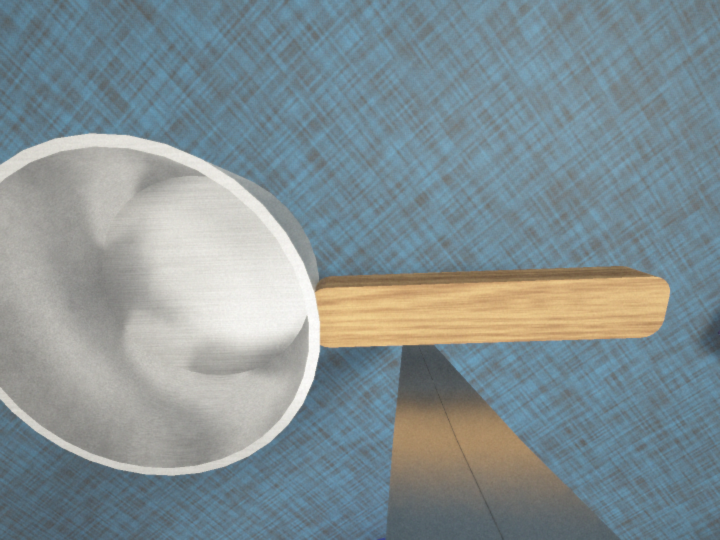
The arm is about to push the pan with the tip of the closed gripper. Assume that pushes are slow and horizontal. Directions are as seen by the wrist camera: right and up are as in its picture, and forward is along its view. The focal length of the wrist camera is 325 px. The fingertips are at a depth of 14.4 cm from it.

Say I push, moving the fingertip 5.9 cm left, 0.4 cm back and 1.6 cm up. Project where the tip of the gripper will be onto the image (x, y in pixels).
[282, 313]

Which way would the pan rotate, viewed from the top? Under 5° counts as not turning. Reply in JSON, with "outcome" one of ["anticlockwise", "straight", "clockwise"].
{"outcome": "straight"}
